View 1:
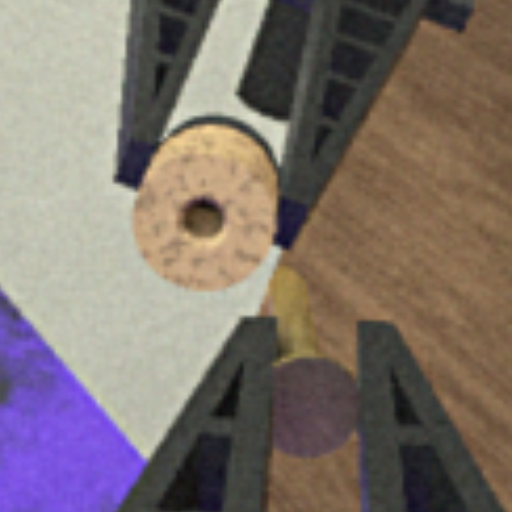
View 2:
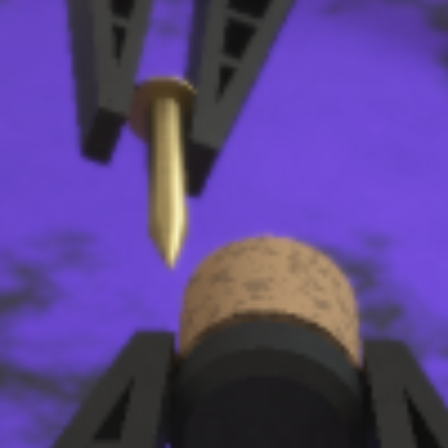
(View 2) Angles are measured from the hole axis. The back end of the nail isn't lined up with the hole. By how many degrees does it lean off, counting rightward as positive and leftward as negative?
-6°
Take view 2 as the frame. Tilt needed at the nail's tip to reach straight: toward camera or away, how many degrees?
Toward, 2°
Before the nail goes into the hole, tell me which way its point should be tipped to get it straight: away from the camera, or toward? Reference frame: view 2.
Toward
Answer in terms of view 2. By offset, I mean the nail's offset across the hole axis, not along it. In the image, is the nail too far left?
Yes
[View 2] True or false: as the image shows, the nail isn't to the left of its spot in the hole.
False
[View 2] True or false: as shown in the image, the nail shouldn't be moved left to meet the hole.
True
